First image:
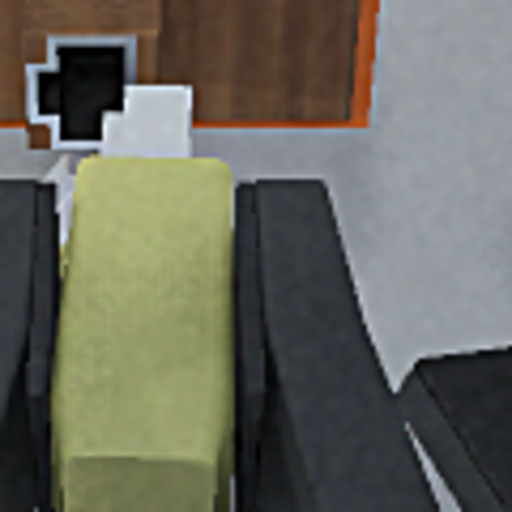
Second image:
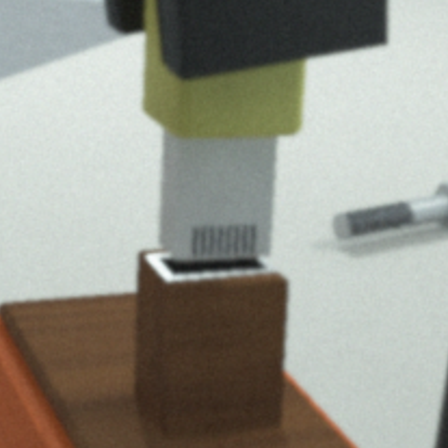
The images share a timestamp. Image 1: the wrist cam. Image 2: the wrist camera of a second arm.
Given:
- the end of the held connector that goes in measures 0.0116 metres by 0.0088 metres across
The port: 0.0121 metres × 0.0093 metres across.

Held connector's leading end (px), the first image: (158, 132)
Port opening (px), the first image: (92, 93)
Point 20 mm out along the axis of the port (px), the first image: (86, 211)
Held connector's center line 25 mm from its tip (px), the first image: (150, 286)
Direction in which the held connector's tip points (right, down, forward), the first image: [0.03, -0.58, 0.81]
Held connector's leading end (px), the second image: (213, 251)
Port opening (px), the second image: (211, 263)
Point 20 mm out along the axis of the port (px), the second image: (218, 102)
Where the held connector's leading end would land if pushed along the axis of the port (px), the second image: (212, 283)
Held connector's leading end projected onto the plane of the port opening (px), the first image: (158, 110)

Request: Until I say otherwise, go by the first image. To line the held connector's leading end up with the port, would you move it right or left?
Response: Left

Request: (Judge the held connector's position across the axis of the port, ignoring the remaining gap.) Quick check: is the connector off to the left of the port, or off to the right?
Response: It's off to the right.

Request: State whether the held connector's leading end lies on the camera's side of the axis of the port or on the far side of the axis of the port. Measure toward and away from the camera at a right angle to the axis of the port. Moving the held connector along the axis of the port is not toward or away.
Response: Far side

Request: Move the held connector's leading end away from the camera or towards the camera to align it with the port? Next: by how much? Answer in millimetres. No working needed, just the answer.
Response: 2.0 mm towards

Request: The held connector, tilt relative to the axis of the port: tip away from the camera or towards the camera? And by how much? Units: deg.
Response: 1° away

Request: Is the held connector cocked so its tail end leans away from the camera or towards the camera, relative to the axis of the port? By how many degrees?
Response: 1° towards

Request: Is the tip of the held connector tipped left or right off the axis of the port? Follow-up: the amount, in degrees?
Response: 2° right

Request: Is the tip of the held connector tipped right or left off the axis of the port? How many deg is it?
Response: 2° right
